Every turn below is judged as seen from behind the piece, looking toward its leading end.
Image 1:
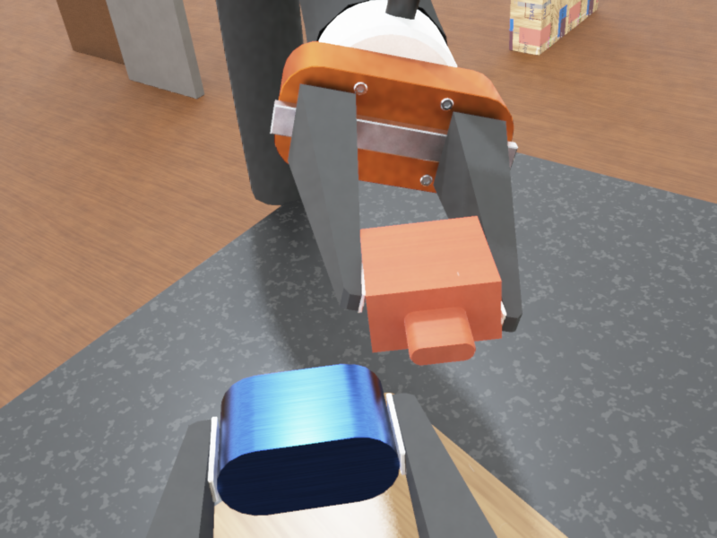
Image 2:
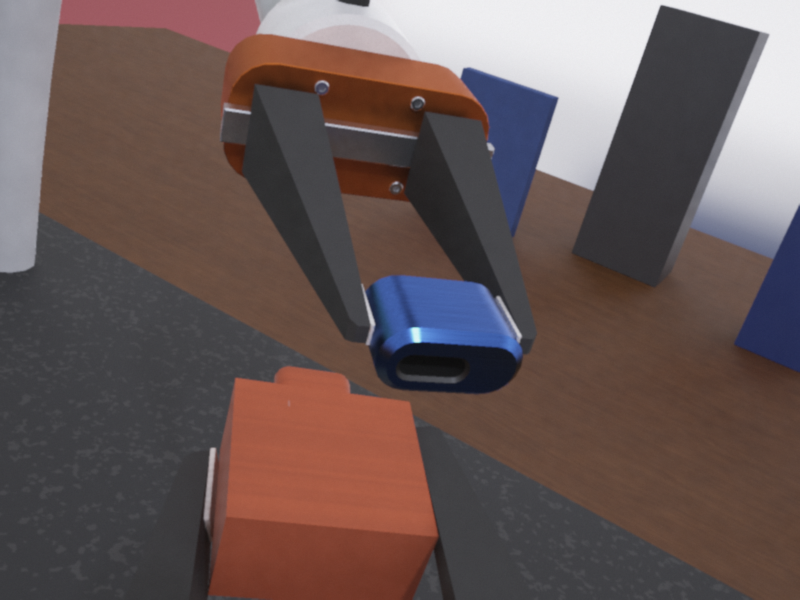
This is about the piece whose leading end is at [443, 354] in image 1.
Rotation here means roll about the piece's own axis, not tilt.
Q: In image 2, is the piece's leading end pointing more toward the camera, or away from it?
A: Away
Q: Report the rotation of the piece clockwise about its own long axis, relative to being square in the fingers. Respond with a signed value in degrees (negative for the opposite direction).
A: +17
